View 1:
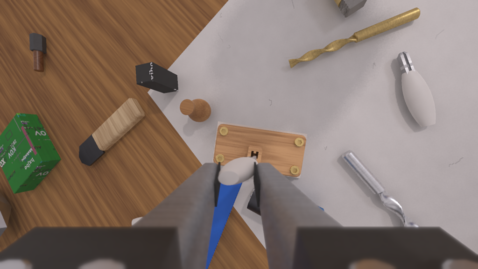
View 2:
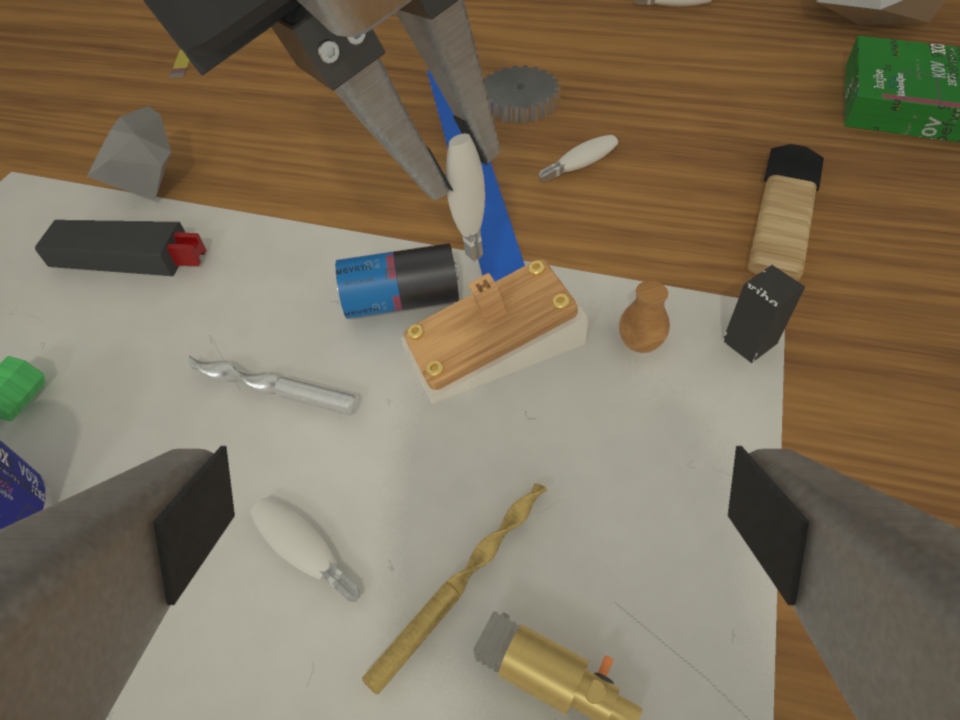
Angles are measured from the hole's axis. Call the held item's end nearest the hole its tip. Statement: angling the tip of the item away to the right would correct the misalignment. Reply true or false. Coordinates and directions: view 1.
false
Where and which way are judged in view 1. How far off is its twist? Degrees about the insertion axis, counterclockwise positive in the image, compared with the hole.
+14
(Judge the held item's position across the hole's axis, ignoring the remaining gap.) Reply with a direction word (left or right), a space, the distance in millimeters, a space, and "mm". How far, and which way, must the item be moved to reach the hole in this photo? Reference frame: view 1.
right 1.0 mm
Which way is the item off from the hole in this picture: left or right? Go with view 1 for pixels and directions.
left
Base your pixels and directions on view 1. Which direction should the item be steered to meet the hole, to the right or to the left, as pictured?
It should be steered to the right.
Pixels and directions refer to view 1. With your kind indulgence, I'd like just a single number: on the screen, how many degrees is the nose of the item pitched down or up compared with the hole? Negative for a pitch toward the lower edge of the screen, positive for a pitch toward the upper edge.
-2°
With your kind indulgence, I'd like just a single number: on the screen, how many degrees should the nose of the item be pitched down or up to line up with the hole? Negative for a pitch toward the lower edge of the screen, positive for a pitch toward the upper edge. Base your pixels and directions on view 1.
+2°
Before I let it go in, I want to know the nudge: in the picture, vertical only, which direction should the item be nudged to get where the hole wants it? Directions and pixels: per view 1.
Up
